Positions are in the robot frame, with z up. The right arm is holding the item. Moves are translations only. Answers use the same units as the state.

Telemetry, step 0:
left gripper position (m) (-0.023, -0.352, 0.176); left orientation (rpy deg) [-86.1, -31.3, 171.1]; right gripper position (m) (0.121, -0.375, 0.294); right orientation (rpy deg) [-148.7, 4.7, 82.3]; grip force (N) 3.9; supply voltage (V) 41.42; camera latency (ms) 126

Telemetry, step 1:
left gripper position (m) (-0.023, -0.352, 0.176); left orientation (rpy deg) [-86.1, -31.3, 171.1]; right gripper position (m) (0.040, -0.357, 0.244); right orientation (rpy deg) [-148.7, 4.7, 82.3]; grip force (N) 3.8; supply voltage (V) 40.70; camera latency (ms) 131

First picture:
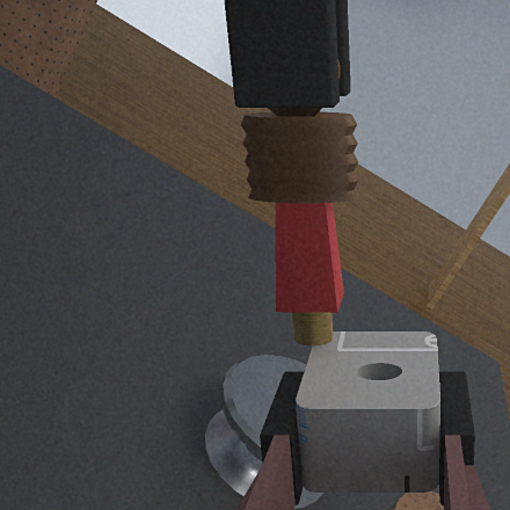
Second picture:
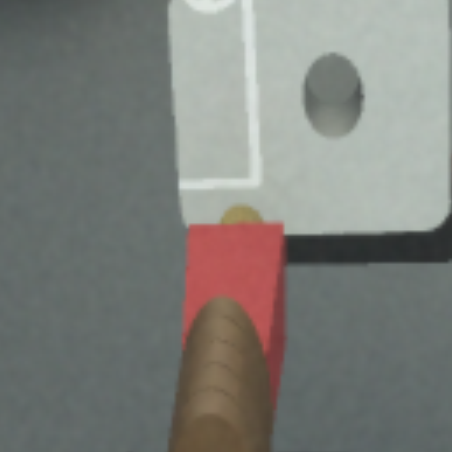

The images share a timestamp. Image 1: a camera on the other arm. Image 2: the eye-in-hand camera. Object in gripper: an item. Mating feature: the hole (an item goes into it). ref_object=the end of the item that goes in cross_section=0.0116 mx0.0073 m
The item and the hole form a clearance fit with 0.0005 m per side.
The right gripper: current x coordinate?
0.040
